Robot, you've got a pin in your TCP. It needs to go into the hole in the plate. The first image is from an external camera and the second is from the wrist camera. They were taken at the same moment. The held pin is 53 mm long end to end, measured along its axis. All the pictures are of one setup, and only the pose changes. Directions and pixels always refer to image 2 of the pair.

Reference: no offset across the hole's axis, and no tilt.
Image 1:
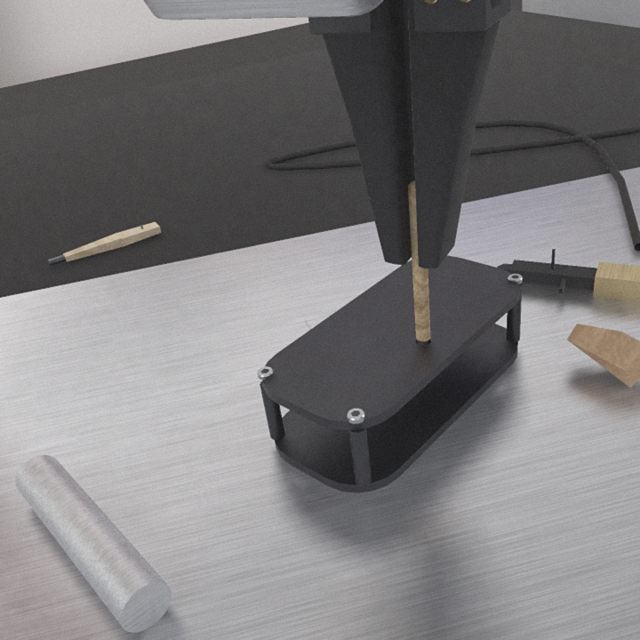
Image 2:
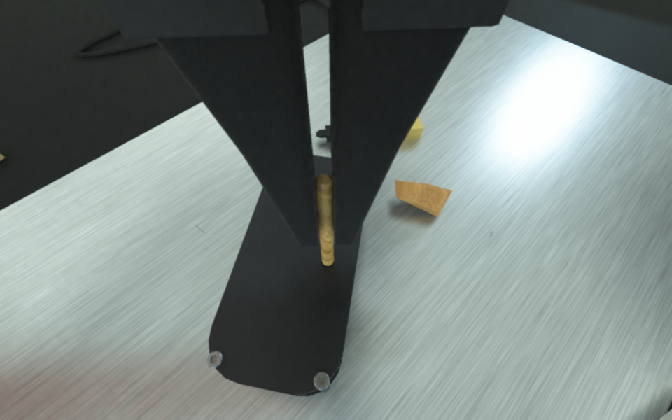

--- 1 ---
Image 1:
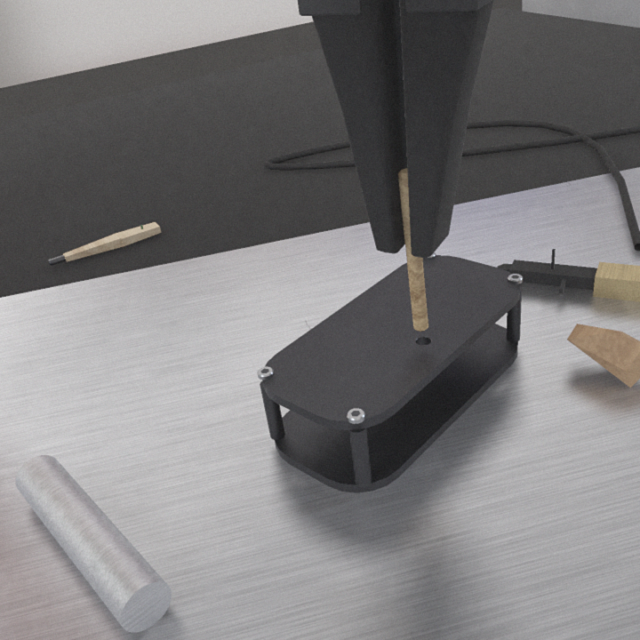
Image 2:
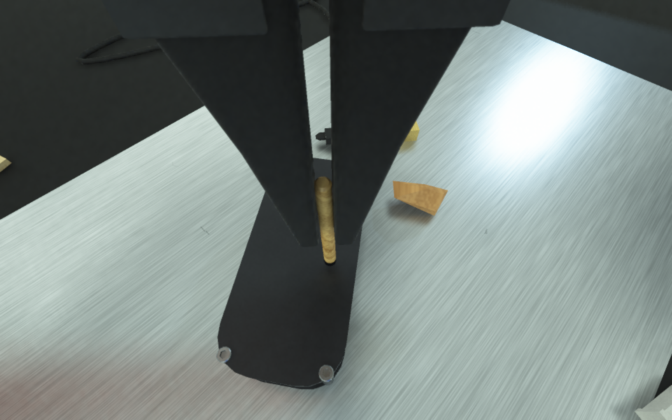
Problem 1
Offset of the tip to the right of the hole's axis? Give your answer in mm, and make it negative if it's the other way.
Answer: 0
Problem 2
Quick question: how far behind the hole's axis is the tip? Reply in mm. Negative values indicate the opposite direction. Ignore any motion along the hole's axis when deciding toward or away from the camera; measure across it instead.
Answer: -1
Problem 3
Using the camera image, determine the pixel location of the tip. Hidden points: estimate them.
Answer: [330, 258]
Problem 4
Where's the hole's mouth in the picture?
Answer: [330, 260]

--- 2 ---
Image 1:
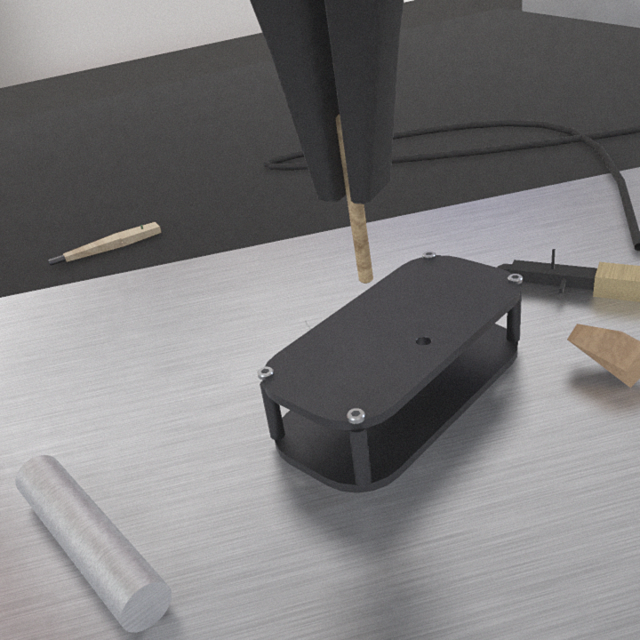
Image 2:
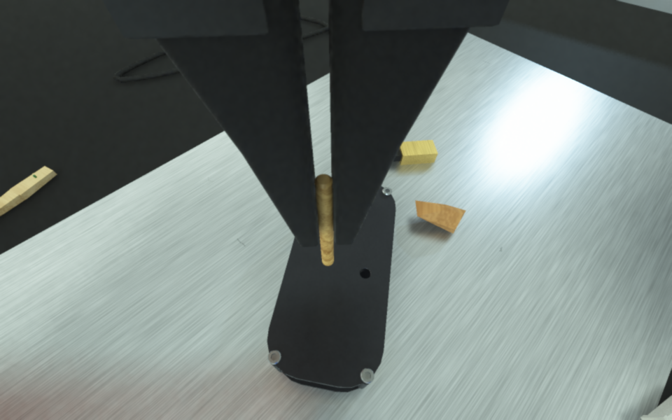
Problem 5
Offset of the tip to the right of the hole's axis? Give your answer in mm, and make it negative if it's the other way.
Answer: -16
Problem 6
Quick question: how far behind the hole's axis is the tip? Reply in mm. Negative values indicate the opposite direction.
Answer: -6
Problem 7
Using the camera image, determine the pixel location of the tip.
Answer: [327, 260]
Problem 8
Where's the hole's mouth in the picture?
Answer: [365, 273]
